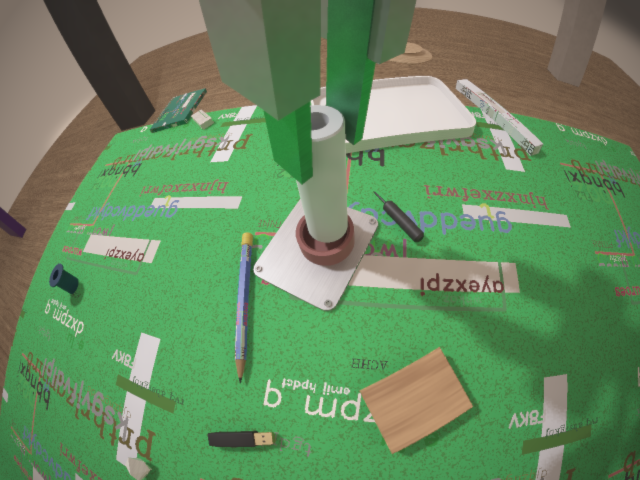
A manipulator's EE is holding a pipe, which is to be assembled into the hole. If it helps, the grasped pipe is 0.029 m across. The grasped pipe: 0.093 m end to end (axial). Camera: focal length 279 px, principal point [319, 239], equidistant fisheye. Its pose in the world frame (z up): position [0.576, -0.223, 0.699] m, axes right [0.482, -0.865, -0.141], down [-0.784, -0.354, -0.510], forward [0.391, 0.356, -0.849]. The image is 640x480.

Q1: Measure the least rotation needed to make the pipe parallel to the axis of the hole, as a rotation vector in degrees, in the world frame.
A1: [-3, 0, 0]
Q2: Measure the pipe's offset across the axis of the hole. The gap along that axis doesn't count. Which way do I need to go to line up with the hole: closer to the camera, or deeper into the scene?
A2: Closer to the camera.
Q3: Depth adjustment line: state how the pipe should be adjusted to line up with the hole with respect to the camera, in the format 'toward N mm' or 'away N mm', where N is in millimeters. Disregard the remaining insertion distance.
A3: toward 2 mm
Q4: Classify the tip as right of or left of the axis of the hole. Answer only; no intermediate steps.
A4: Right
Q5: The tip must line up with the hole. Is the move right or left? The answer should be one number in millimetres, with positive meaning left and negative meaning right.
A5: 3
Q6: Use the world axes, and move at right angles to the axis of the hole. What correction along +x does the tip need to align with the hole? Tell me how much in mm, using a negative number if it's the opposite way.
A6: -4
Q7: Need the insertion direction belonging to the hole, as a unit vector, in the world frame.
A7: [0.00, 0.00, -1.00]
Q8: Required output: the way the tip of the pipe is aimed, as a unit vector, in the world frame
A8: [0.01, 0.06, -1.00]
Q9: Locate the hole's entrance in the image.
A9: [324, 229]
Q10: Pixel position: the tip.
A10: [327, 224]
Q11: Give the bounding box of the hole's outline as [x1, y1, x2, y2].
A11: [302, 211, 347, 249]
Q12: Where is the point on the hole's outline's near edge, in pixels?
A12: [328, 249]
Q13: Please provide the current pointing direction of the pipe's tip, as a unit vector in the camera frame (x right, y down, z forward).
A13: [0.09, 0.48, 0.87]
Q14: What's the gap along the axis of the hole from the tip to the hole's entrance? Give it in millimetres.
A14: 2 mm
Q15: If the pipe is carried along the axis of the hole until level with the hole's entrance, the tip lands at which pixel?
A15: [327, 226]
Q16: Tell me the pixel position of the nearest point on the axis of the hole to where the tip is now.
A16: [324, 228]
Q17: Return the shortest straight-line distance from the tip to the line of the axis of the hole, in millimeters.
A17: 4
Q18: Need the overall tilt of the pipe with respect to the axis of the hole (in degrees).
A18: 3
